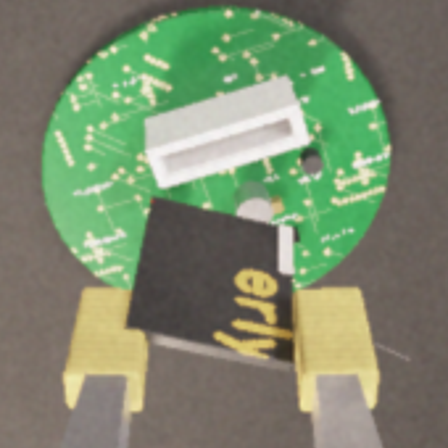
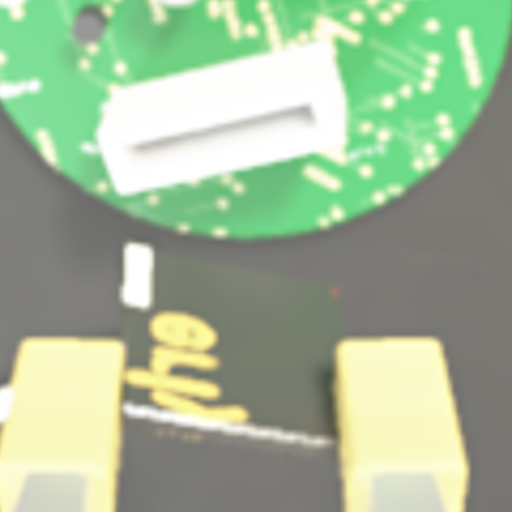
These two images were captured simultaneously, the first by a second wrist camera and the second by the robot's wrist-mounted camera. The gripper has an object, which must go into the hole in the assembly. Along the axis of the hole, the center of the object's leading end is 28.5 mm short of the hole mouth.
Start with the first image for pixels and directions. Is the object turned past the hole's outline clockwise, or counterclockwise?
clockwise

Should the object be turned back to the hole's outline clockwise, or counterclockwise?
counterclockwise

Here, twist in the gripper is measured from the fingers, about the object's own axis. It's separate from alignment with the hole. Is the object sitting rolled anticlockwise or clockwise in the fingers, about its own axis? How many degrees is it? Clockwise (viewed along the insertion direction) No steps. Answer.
14 degrees clockwise

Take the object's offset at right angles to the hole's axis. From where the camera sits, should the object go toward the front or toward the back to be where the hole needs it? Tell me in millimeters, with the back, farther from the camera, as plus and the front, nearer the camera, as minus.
+3 mm

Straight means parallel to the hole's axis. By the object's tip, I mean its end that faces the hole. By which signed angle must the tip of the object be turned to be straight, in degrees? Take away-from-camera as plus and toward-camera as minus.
+2°

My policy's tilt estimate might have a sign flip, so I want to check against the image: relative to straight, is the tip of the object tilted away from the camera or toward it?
The tip is tilted toward the camera.
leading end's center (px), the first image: (221, 216)
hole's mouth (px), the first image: (228, 147)
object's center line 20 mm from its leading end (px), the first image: (213, 294)
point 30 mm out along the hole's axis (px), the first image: (245, 232)
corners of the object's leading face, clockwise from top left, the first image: (152, 194), (292, 227), (288, 236), (149, 204)
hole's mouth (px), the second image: (219, 139)
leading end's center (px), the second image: (230, 273)
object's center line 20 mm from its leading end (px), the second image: (240, 369)
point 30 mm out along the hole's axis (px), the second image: (194, 259)
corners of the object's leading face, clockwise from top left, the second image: (128, 245), (334, 284), (329, 300), (124, 260)
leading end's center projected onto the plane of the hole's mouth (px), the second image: (248, 158)
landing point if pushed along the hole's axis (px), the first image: (208, 136)
